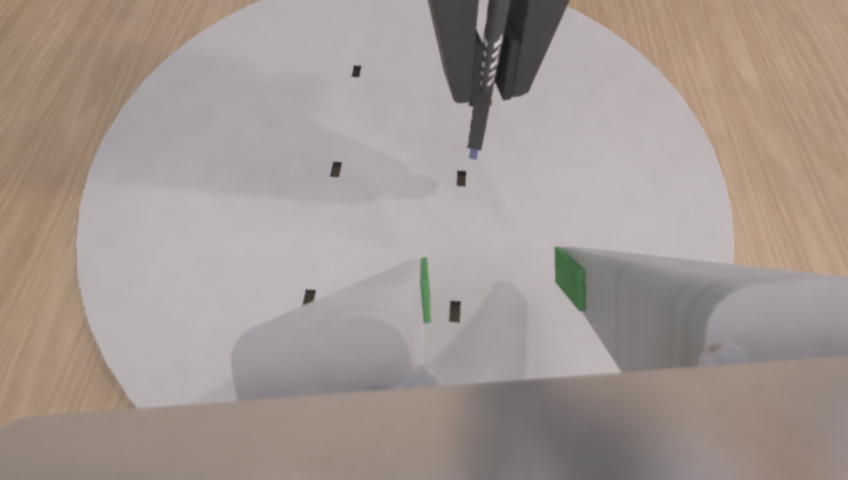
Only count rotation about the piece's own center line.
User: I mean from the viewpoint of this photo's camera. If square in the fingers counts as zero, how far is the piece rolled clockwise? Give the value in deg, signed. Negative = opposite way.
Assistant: 22
